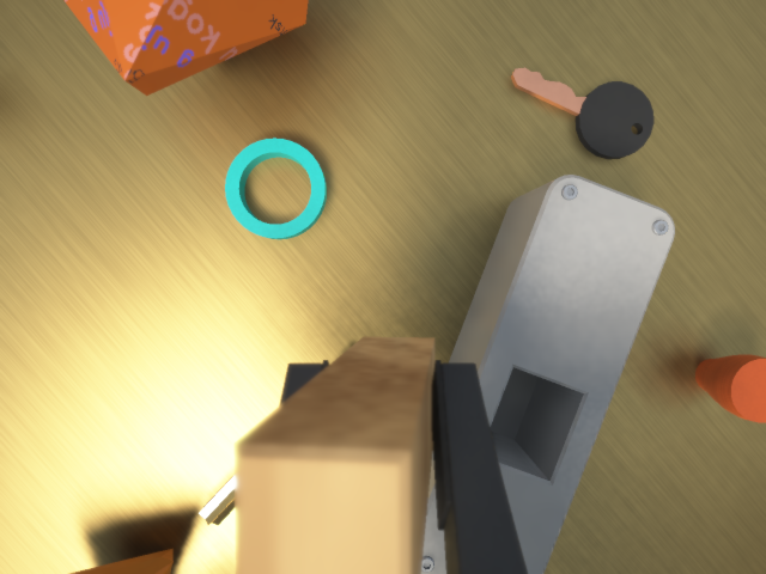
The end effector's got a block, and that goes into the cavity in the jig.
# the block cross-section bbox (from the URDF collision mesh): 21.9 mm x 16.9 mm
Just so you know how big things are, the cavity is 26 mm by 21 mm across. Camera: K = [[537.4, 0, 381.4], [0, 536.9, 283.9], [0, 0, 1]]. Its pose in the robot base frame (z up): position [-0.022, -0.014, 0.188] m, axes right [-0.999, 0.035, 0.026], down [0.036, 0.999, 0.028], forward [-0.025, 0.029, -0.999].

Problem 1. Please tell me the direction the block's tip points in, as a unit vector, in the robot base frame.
[-0.15, 0.00, -0.99]

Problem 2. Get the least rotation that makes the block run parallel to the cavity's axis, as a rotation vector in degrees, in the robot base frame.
[0, -9, 0]

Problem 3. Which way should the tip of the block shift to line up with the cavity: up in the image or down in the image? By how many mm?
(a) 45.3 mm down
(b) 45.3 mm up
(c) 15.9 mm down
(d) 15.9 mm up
c

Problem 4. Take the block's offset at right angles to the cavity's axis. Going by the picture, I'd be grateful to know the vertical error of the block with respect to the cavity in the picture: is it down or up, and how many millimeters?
Up, 15.9 mm

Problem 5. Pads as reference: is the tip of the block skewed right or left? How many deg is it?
right, 7°

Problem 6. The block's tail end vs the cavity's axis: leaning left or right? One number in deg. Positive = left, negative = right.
9

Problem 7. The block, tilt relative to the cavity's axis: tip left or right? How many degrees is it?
right, 9°

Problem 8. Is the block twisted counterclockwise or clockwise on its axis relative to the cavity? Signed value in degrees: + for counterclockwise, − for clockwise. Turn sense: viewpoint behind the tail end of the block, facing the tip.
21

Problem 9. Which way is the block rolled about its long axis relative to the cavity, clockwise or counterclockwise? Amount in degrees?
counterclockwise, 21°

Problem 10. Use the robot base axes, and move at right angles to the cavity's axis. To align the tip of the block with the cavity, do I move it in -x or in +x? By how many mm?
-x, 37.2 mm

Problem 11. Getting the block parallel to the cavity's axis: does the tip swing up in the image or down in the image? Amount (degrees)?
down, 1°

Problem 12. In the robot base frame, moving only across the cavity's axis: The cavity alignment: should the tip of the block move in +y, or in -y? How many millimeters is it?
+y, 17.2 mm

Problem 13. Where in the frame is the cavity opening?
[532, 425]

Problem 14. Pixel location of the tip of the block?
[399, 382]

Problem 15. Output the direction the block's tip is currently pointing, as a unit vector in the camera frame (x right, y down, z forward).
[0.13, -0.04, 0.99]

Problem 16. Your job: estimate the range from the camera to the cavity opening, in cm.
15.8 cm

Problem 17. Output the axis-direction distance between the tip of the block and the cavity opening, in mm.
18.2 mm

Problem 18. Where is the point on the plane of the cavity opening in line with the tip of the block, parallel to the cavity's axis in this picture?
[395, 368]

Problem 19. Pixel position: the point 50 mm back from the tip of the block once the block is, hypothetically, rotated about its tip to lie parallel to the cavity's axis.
[419, 454]
